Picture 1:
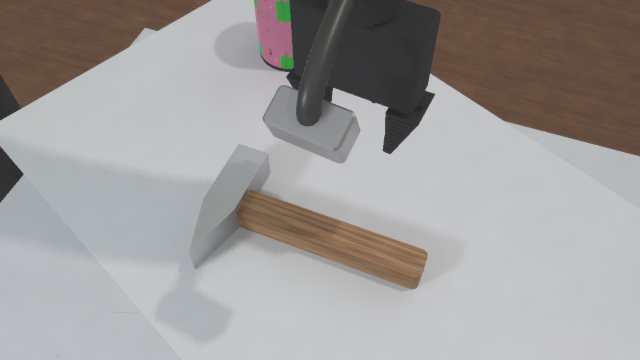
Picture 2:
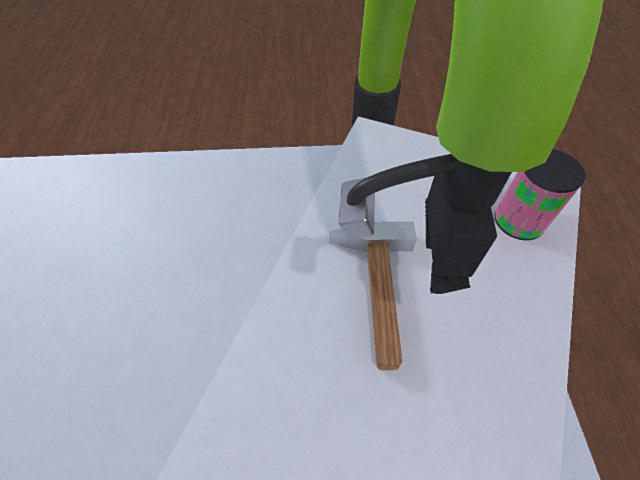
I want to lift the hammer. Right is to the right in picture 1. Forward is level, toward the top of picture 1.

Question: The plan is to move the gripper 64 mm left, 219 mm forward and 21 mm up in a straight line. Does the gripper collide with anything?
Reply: No
